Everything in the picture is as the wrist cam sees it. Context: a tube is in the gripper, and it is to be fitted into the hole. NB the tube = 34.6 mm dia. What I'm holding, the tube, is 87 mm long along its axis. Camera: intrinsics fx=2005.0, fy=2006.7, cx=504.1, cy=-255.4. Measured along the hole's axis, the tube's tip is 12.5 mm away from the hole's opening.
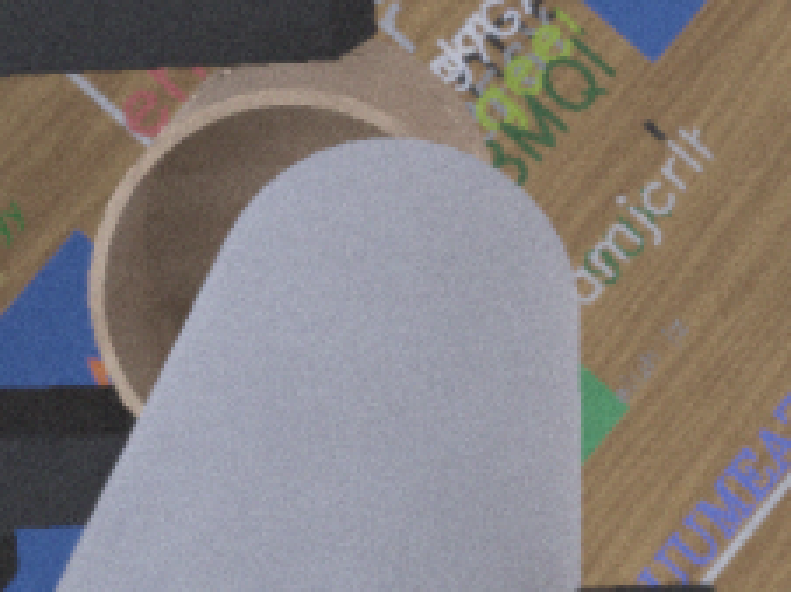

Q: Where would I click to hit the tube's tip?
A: [394, 317]

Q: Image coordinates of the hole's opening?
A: [290, 291]

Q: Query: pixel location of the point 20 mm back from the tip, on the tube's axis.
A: [372, 413]

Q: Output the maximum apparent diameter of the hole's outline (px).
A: 373

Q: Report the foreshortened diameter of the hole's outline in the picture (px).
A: 369

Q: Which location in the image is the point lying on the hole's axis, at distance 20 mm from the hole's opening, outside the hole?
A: [265, 355]

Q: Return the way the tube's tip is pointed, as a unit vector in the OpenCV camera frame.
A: [0.04, -0.11, 0.99]

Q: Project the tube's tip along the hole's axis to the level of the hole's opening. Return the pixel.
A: [402, 279]

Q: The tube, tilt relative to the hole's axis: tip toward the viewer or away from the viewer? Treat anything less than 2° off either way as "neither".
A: Toward

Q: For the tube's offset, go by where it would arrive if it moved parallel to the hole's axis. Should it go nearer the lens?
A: No

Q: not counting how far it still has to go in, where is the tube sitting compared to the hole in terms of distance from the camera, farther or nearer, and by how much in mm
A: nearer, 4.2 mm
